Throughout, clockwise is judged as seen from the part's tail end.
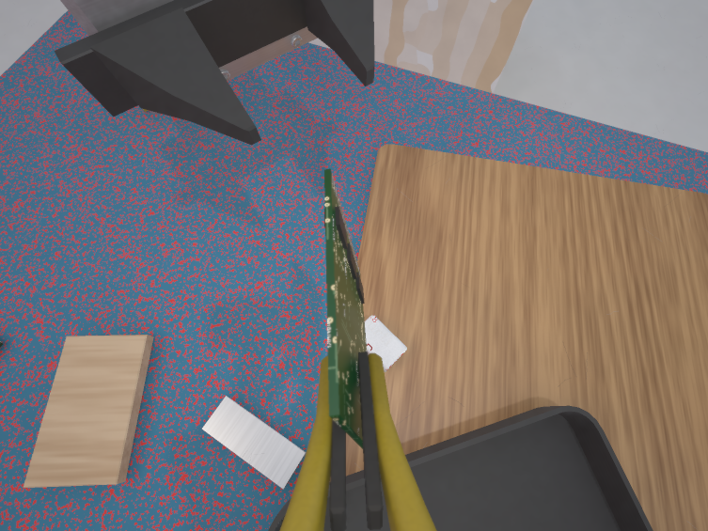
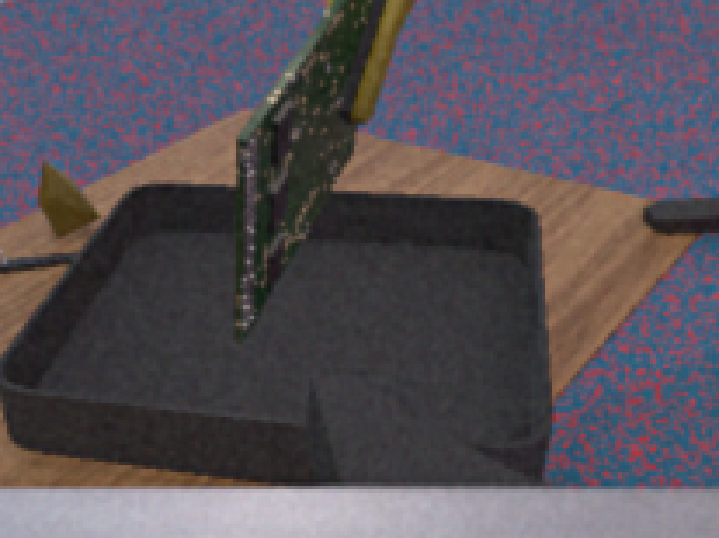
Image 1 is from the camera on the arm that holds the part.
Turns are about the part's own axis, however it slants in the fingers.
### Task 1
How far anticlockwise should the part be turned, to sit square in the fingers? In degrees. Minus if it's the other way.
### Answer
-9.7

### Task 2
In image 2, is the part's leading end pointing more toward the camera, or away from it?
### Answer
Toward
